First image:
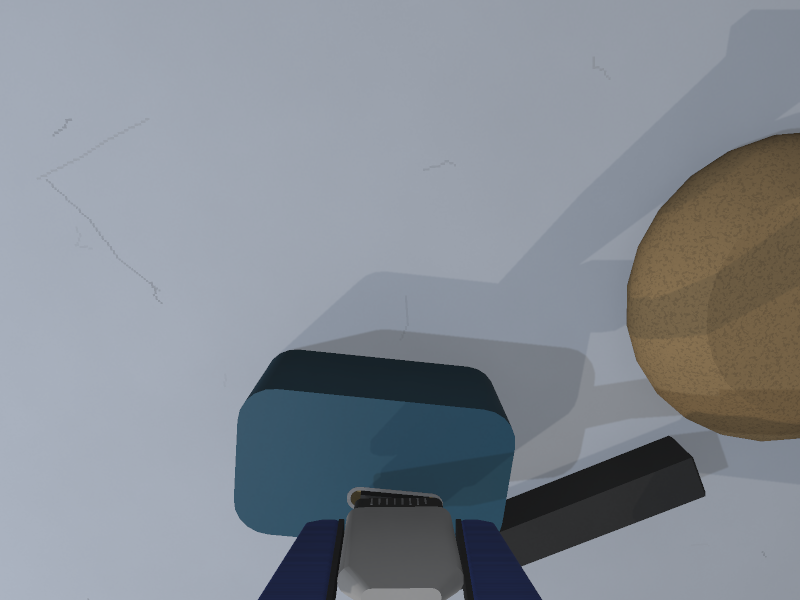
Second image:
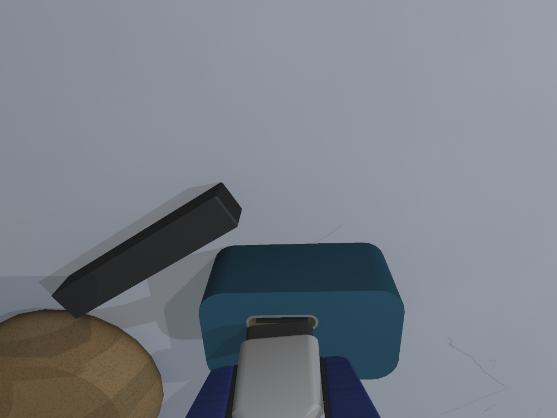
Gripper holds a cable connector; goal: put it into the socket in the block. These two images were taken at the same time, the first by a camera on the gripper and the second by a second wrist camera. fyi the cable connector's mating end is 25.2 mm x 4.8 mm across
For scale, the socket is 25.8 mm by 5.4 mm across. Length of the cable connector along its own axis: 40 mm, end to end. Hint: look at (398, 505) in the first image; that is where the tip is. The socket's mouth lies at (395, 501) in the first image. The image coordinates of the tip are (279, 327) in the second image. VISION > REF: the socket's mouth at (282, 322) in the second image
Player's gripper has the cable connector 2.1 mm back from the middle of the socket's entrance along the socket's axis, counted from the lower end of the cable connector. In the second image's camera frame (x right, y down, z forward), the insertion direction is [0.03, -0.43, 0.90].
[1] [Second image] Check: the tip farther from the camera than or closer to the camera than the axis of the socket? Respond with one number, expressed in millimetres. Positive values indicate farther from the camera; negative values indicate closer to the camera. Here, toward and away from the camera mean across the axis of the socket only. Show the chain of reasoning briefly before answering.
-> The second image: tip at (279, 327), socket at (282, 322)
The first image: tip at (398, 505), socket at (395, 501)
Let g be the gap along the axis, d the offset away from the second image's camera, and s the offset to the right in the second image
s ≈ -1.0 mm
In the second image it looks 1.7 mm out along the axis: 0.67 g + 0.74 d = 1.7
In the first image it looks 1.0 mm out along the axis: 0.55 g - 0.83 d - 0.13 s = 1.0
Solving: g = 2.1 mm, d = 0.4 mm
Final answer: 0.4
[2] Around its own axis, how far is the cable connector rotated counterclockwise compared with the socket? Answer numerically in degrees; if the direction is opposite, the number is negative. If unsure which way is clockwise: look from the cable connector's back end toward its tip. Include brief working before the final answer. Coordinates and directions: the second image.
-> Across its tip, its midline runs from (247, 330) to (311, 324)
Matched to the socket, that would run from (247, 327) to (311, 326)
So it's rolled about 6° counterclockwise
Final answer: 6
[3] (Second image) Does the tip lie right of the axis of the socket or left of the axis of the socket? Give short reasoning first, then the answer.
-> Tip at (279, 327), socket at (282, 322)
Gap along the axis ≈ 2.1 mm
Pushed straight in, it lands at (279, 323)
Its miss has a component of 2.5 px left
Scale that way ≈ 2.59 px/mm
Offset = 2.5 / 2.59 = 1.0 mm
Final answer: left
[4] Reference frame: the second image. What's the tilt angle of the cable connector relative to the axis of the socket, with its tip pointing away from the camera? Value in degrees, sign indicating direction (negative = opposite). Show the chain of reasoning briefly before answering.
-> If it were straight, the cable connector would be seen about 43° from end-on
It's seen about 48° from end-on
Its back end leans 48 - 43 = 5° farther from the camera, so its tip points closer to the camera
Final answer: -5
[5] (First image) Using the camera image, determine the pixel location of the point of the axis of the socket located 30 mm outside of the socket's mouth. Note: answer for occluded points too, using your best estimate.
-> (394, 575)
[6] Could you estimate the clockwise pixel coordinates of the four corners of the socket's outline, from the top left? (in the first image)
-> (352, 489), (439, 497), (437, 514), (350, 506)
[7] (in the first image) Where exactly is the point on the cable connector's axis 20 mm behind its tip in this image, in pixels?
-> (399, 545)
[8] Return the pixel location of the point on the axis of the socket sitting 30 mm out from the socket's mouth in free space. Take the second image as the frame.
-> (280, 389)
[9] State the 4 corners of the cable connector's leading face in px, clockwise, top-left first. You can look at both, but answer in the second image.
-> (246, 325), (311, 319), (312, 328), (248, 334)
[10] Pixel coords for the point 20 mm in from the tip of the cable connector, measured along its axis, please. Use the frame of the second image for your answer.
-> (278, 373)
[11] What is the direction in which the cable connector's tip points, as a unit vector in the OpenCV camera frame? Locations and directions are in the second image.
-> [0.02, -0.52, 0.85]
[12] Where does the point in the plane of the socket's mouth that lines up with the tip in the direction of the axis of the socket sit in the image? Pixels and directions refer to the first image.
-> (398, 501)
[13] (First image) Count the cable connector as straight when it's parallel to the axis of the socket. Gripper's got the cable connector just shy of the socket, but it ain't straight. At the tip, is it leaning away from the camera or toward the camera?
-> Away
